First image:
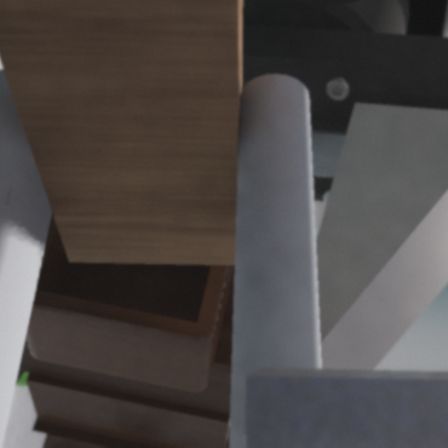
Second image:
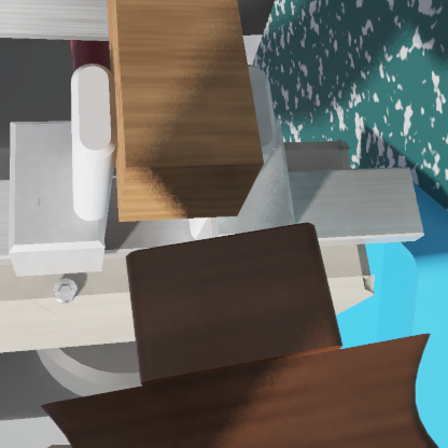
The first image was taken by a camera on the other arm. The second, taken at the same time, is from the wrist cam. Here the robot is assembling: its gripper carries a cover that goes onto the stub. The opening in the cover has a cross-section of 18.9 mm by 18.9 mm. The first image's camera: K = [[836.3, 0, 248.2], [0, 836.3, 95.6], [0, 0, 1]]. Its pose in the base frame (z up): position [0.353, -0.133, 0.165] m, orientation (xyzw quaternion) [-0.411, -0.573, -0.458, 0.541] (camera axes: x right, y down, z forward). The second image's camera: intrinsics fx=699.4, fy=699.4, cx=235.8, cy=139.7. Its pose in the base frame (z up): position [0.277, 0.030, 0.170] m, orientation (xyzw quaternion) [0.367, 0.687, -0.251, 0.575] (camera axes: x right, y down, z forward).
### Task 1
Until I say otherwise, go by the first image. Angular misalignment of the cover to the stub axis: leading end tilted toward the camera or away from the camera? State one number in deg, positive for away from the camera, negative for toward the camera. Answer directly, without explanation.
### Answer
3

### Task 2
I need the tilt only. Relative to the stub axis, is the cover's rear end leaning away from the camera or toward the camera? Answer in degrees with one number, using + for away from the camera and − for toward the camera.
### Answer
-3

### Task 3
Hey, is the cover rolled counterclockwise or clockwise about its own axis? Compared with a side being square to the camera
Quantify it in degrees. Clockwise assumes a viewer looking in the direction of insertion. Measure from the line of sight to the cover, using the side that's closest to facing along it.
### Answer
17 degrees counterclockwise

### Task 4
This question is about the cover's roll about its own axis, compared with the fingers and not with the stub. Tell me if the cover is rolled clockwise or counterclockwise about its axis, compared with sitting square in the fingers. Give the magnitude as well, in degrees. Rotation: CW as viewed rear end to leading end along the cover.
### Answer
2 degrees clockwise

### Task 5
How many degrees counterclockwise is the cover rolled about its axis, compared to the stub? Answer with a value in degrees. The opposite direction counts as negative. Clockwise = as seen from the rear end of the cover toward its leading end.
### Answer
9

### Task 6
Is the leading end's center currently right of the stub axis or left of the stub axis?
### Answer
left

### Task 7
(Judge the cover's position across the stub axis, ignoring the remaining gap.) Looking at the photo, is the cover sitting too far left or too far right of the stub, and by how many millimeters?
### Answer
Too far left, 3.4 mm
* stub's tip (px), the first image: (160,191)
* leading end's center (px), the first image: (137,235)
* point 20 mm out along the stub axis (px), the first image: (171,272)
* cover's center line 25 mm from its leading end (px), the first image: (141,329)
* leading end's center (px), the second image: (219,260)
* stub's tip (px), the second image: (187,194)
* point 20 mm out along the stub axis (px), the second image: (202,342)
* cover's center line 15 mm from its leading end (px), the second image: (240,377)
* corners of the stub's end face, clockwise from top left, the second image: (126,167), (264,163), (237,216), (118,221)
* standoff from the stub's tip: 0.95 cm
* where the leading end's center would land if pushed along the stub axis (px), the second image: (211,194)
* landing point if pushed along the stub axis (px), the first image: (129,193)

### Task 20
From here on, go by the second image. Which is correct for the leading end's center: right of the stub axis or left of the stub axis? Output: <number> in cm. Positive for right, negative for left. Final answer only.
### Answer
0.33
